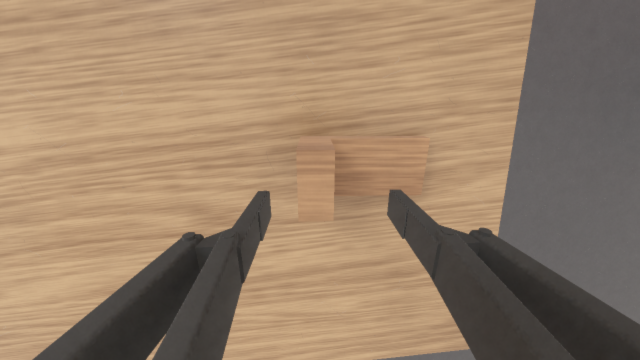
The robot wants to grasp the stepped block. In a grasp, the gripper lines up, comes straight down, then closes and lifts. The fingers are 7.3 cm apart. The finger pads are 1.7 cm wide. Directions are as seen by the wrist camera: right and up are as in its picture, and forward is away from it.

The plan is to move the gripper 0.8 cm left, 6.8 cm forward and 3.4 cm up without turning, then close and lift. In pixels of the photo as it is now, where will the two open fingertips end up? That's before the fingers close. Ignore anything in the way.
(277, 159) and (357, 158)

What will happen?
It's held firmly, and lifts cleanly.

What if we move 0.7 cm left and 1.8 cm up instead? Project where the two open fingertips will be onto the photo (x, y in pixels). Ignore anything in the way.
(259, 174) and (377, 173)

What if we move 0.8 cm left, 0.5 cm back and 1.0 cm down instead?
(256, 220) and (377, 218)
